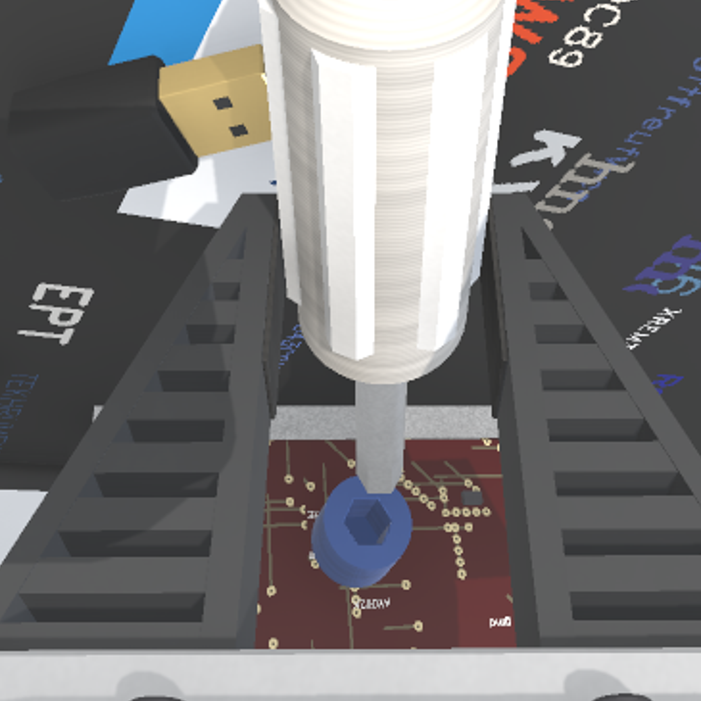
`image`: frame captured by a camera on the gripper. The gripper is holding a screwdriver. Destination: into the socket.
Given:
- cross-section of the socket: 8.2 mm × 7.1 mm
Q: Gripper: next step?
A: Swing the screwdriver's back end 14° right and 3° toward the bottom of the picture, pivoting on its tip. Roll it 7° counterclockwise, as seen from its back end. Shift the screwdriver 0.5 mm right and 4.0 mm toward the bottom of the picture. Then push it straight in.
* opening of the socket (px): (368, 520)
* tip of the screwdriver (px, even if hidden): (379, 475)
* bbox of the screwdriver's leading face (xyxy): [361, 458, 398, 492]
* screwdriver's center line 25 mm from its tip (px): (380, 399)
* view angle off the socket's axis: 23°
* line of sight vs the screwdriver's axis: 24°
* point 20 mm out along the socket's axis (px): (400, 475)
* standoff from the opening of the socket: 9.3 mm
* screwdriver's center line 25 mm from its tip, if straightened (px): (423, 409)
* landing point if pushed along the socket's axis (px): (365, 495)
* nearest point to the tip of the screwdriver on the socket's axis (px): (382, 500)
